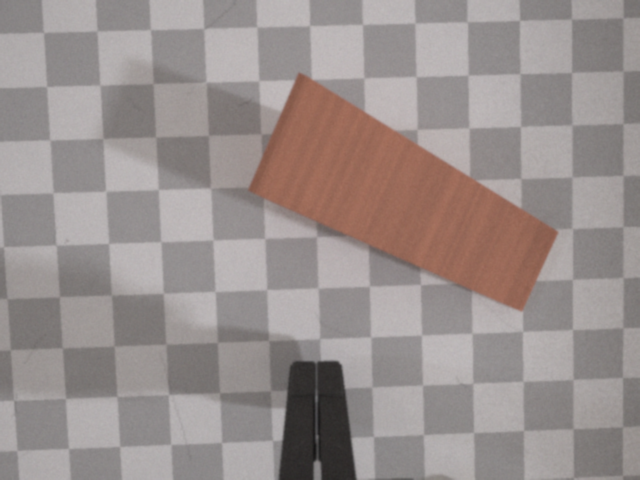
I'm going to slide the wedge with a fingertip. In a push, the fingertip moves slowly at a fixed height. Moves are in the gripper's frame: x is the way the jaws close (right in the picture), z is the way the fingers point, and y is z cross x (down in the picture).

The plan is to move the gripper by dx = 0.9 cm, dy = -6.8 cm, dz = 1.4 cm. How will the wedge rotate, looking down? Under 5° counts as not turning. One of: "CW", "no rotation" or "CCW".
CW
